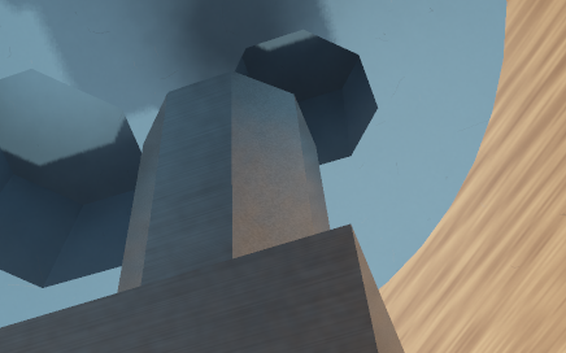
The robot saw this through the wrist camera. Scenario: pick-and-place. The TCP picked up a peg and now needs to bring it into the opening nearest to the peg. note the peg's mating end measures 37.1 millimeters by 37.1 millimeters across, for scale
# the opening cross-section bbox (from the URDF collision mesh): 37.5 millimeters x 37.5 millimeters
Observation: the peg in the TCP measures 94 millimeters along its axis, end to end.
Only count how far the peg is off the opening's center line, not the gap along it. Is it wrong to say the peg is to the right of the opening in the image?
Yes
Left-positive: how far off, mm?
16 mm
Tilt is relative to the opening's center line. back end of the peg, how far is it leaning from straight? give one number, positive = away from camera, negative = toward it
+8°
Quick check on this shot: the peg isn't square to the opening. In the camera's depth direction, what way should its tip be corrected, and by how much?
Away from the camera, 8°
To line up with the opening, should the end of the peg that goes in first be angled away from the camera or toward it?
away
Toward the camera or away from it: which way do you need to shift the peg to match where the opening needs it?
Toward
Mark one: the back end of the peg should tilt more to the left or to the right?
left
